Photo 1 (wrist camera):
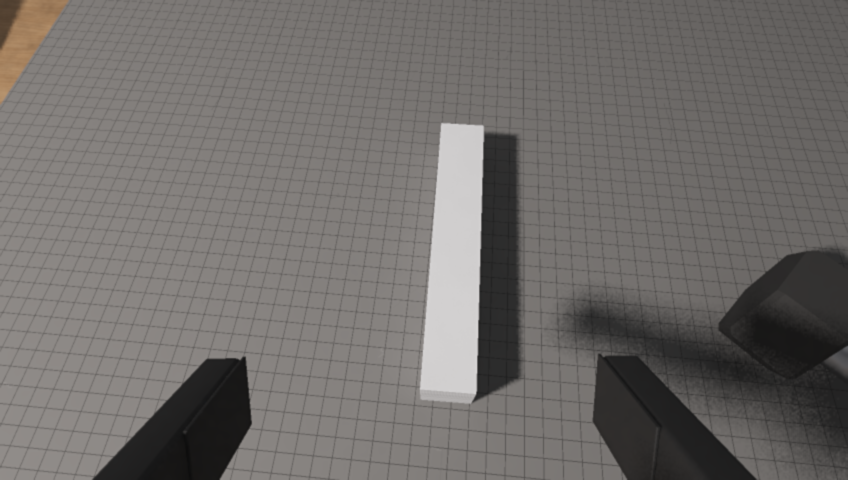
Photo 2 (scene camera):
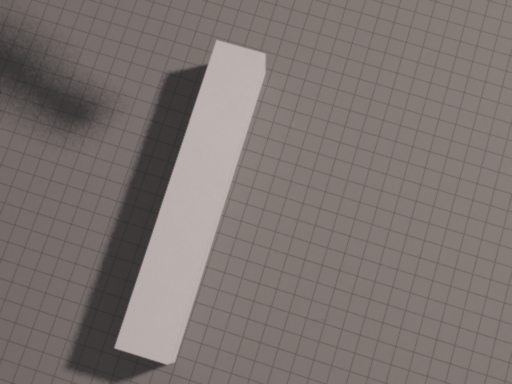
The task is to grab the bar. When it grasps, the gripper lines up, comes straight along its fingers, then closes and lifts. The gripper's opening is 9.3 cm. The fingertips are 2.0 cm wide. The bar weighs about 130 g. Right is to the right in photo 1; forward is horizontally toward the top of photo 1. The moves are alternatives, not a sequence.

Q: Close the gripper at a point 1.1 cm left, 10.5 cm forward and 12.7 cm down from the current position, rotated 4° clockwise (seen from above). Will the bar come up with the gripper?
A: Yes.

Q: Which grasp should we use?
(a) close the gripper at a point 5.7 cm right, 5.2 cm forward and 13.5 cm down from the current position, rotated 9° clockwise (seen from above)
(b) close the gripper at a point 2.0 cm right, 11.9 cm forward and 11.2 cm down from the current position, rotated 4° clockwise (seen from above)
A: (b)

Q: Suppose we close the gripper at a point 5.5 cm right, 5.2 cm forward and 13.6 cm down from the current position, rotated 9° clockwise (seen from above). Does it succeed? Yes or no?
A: No
